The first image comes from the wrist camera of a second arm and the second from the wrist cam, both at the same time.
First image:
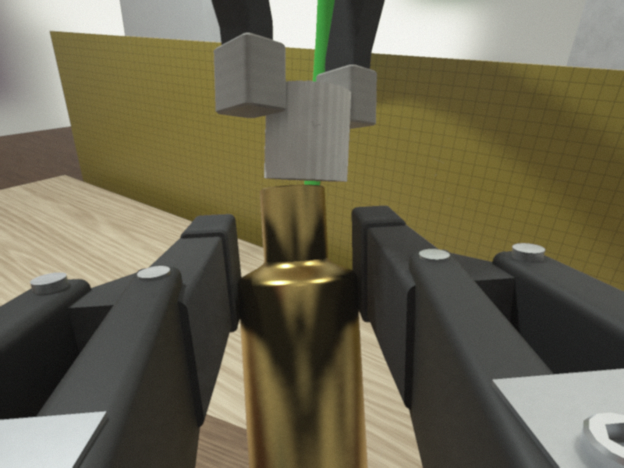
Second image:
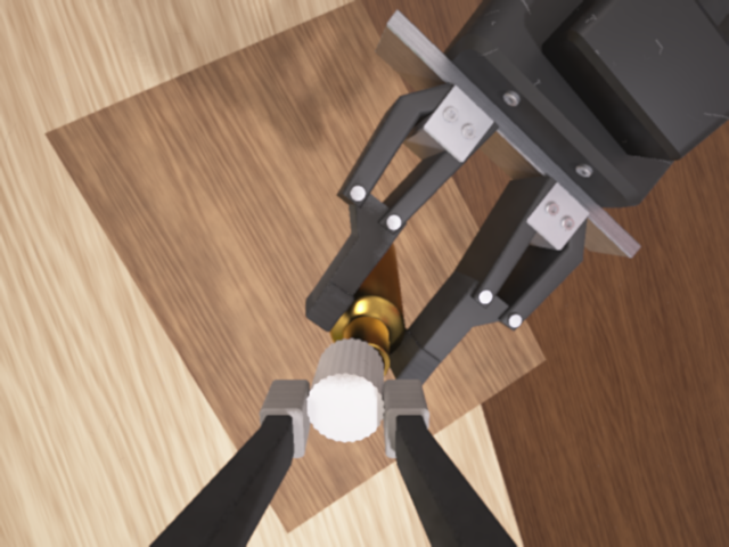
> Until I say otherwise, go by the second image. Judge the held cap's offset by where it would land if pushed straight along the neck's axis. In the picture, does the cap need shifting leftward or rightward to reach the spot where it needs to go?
It needs shifting rightward.
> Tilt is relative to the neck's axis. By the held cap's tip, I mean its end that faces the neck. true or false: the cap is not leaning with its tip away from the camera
false
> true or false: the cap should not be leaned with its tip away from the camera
true
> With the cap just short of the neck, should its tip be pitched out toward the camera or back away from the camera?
Out toward the camera
